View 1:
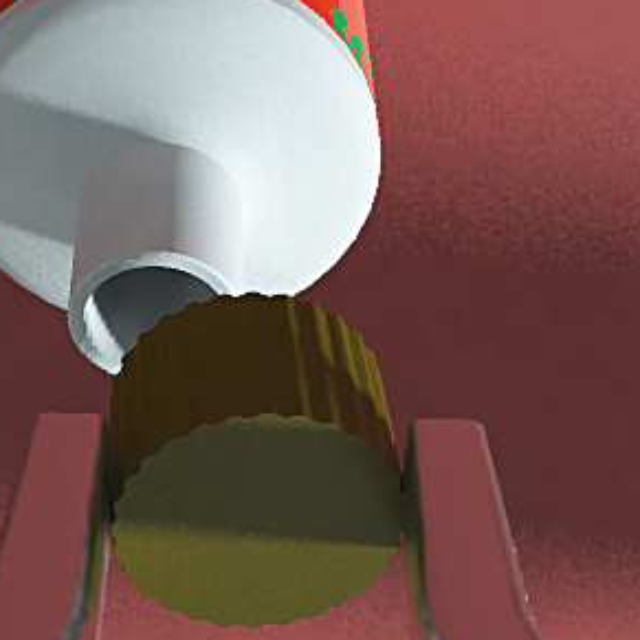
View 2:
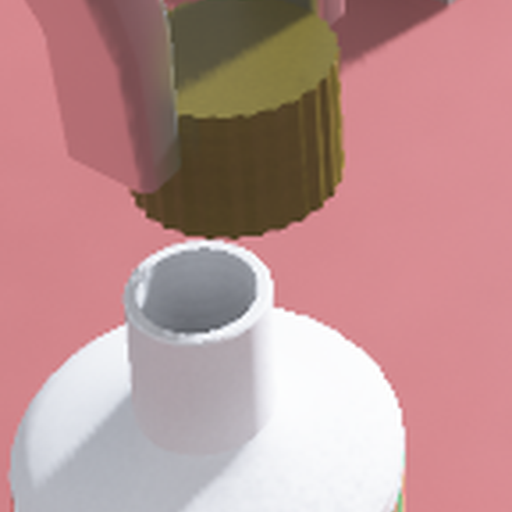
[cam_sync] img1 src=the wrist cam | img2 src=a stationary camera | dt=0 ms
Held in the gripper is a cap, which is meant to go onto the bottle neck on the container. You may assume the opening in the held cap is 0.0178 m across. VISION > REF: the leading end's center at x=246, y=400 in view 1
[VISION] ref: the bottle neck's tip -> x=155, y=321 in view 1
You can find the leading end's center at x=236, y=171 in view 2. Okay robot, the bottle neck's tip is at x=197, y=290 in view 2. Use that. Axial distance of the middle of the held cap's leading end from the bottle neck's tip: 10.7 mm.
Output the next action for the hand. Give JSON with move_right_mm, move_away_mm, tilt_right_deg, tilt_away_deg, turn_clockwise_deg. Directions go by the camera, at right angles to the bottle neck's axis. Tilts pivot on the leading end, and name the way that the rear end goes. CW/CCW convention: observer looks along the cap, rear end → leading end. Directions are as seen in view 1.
{"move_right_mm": -8.2, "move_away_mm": 0.4, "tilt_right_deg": -3, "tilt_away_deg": 4, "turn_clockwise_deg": 0}
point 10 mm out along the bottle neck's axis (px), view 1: x=152, y=397
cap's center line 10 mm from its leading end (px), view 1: x=255, y=479
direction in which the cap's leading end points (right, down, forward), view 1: [-0.08, -0.60, 0.80]
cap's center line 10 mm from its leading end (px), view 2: x=231, y=96
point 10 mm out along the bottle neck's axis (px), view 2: x=192, y=220
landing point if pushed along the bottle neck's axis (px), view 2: x=241, y=245
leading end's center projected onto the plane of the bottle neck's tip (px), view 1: x=244, y=319
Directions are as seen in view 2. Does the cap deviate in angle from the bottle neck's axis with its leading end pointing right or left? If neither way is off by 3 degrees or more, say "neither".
neither
